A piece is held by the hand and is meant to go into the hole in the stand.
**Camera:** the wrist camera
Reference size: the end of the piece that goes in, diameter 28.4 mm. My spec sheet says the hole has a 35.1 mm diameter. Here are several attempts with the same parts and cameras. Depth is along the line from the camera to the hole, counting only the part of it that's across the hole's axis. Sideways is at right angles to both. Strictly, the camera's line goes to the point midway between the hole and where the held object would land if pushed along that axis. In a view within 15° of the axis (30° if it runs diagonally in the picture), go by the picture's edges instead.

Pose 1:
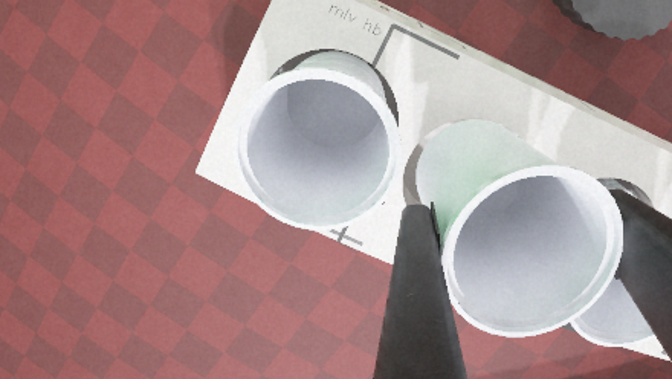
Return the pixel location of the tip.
(472, 174)

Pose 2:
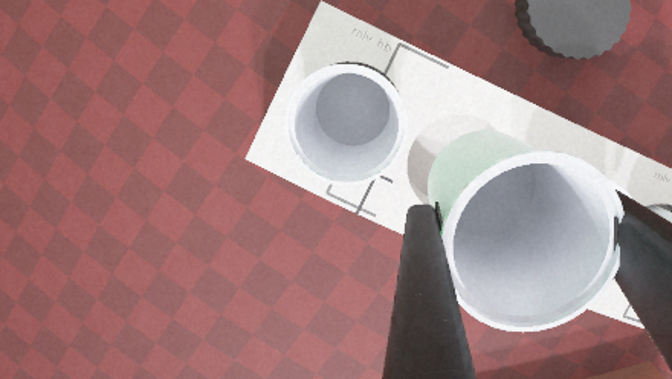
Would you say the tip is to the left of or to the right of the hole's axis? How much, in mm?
0 mm
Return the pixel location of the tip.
(483, 185)

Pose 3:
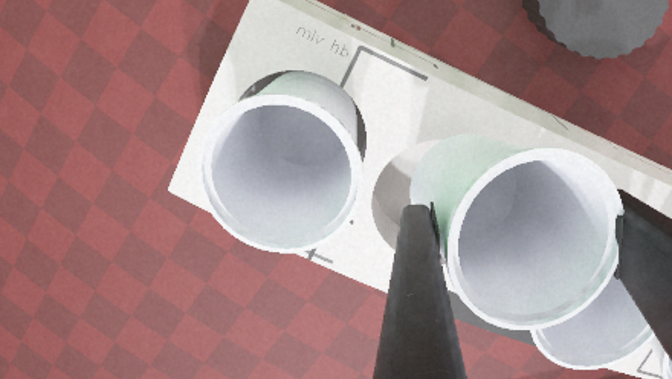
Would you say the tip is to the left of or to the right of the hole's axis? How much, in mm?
Right, 7 mm
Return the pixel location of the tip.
(465, 189)

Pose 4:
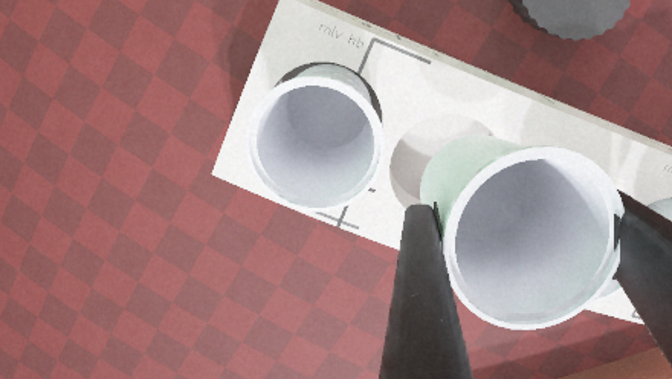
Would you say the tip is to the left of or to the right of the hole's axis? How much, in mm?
Right, 5 mm
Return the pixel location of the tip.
(475, 190)

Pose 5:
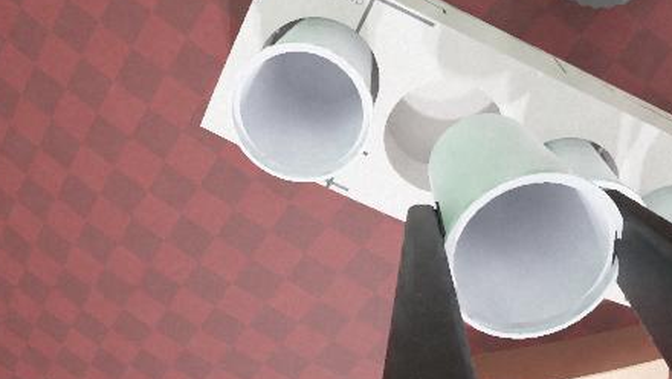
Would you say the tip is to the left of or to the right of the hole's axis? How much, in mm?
Right, 9 mm
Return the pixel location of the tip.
(485, 167)

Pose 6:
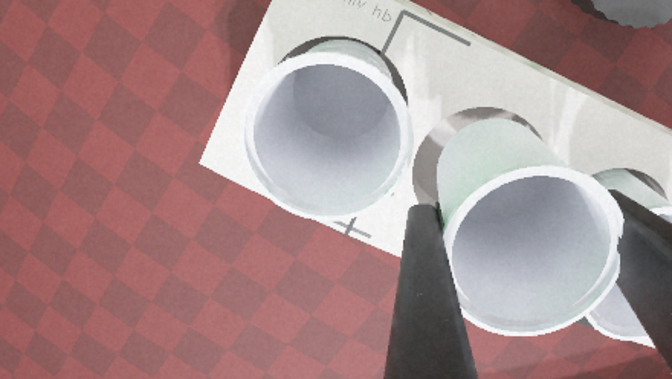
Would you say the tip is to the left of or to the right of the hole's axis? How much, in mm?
Right, 3 mm
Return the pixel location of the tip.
(493, 172)
